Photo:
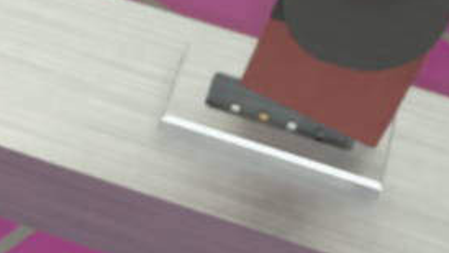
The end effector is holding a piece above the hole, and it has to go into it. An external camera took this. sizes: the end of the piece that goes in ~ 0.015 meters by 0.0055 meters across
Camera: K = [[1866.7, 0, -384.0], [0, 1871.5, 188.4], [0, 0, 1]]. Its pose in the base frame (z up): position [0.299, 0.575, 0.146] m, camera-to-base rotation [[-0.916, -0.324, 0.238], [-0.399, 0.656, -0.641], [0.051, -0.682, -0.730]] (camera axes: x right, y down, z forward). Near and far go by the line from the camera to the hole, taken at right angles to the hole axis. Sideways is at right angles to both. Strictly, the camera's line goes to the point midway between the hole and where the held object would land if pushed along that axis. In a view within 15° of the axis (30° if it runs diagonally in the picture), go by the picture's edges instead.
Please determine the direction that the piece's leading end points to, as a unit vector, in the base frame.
[0.03, 0.04, -1.00]
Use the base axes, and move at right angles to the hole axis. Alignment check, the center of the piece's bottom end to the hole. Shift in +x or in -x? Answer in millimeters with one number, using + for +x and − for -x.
2.6
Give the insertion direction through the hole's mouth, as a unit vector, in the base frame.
[0.00, 0.00, -1.00]
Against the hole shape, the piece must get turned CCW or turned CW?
CCW
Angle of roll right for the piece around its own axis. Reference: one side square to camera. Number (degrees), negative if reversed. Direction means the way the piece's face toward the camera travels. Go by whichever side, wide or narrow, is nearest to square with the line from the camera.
-4
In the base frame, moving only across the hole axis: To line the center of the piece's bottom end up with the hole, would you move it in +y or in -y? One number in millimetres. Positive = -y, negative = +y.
-0.1
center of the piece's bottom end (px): [313, 104]
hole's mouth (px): [282, 110]
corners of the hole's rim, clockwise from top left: [214, 70], [360, 116], [352, 152], [203, 105]
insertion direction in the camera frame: [-0.05, 0.68, 0.73]
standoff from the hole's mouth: 2.0 mm
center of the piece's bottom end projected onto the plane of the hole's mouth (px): [307, 118]
